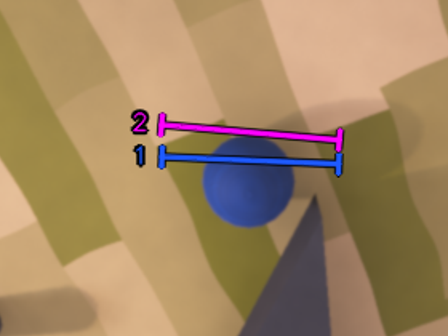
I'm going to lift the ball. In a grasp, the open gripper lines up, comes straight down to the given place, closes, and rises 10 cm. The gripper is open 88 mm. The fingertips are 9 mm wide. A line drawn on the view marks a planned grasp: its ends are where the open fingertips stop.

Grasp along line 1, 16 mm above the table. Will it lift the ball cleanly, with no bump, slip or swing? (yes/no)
yes
